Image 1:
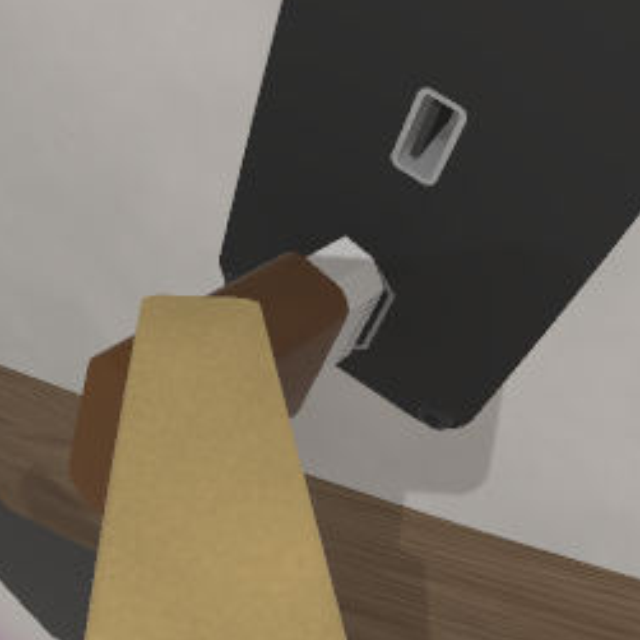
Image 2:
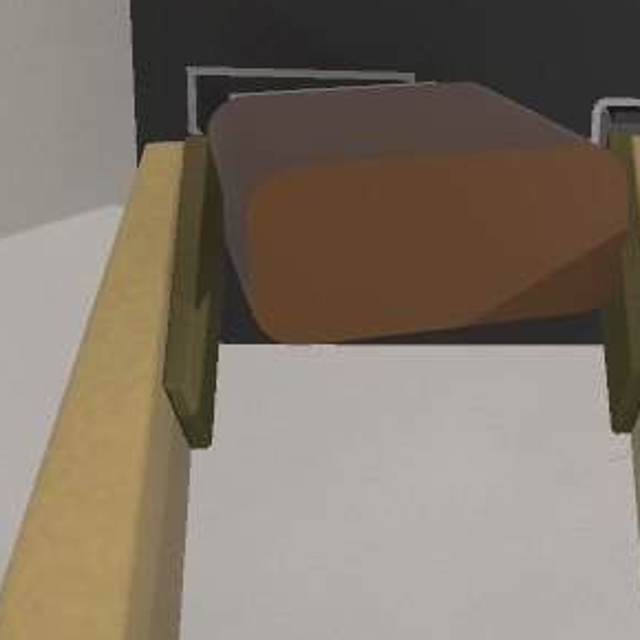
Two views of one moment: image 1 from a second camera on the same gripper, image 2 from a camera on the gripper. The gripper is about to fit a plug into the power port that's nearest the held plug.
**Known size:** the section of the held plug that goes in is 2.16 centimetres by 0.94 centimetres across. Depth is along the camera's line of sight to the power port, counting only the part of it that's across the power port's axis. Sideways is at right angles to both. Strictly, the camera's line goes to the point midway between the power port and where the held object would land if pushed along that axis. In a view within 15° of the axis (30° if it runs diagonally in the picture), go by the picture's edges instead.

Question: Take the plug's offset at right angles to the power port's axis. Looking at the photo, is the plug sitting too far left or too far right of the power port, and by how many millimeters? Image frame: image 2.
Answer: Too far right, 3.7 mm

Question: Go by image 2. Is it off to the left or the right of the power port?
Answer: right

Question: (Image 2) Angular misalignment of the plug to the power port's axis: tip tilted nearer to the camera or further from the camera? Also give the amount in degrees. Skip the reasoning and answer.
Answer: 14 degrees further

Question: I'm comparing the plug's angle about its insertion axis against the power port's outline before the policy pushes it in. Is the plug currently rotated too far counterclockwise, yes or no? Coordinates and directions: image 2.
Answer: Yes.

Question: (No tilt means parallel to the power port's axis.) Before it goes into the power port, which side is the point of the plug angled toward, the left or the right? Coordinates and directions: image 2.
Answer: It's angled toward the left.

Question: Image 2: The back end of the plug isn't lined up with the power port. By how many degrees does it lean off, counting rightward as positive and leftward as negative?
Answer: +10°

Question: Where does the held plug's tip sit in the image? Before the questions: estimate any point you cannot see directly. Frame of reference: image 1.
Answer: (344, 303)

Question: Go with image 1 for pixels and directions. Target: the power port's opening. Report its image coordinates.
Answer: (349, 304)

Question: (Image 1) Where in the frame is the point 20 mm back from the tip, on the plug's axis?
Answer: (261, 356)

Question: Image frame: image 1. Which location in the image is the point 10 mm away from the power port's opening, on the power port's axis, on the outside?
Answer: (318, 345)

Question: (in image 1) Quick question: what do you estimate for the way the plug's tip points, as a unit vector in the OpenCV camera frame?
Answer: [0.64, -0.40, 0.65]

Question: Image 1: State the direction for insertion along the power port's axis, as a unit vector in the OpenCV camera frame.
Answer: [0.53, -0.65, 0.54]

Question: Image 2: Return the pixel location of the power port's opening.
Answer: (302, 120)

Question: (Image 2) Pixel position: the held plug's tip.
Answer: (336, 131)

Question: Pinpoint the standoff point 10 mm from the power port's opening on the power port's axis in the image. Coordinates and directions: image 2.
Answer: (295, 157)

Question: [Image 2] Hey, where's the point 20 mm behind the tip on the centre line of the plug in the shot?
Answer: (372, 167)

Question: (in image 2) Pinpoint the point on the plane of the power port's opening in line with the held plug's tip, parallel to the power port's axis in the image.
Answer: (337, 119)

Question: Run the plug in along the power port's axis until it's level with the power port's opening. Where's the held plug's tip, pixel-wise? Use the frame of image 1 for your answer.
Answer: (354, 290)

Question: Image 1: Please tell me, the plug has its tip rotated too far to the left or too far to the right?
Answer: Too far to the right.

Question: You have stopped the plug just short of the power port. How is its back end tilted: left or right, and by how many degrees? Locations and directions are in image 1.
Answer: Left, 13°
